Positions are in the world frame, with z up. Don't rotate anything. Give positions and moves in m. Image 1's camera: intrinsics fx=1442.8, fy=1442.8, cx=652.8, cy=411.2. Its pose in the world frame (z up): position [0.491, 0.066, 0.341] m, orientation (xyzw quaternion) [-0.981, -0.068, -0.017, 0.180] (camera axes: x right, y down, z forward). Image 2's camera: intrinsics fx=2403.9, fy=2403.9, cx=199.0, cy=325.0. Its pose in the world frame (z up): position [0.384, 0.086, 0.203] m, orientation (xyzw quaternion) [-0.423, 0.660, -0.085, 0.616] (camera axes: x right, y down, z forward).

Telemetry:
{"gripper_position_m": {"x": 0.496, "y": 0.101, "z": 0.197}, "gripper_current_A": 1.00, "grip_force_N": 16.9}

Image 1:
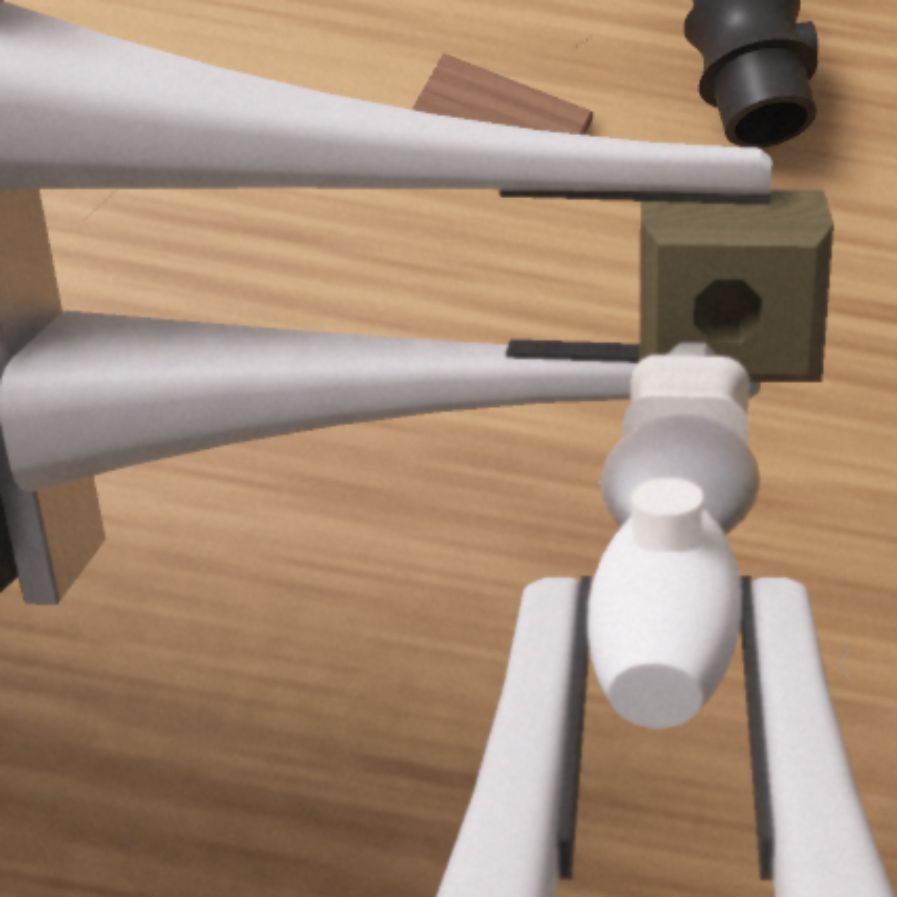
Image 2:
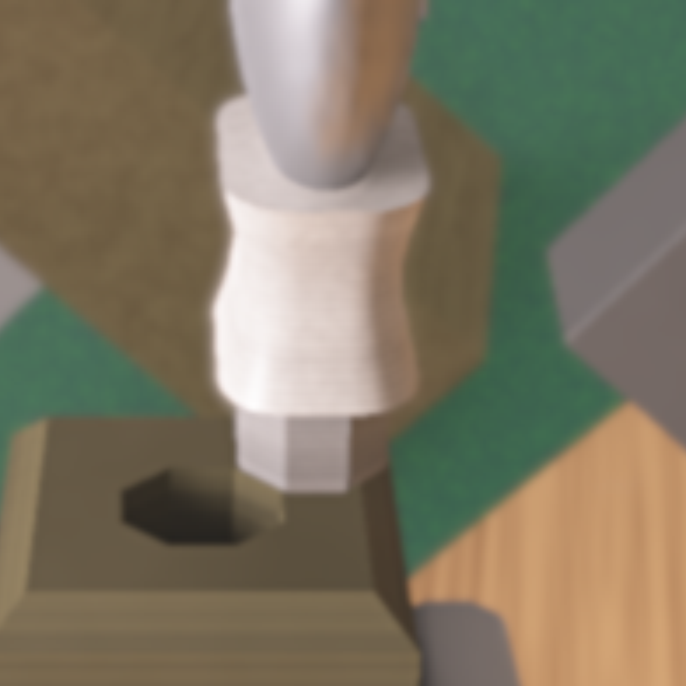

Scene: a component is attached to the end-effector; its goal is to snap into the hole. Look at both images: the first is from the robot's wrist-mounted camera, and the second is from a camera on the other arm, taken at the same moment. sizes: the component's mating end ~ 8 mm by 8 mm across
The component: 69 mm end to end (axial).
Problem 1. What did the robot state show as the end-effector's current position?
{"x": 0.496, "y": 0.101, "z": 0.197}
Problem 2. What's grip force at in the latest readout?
16.9 N
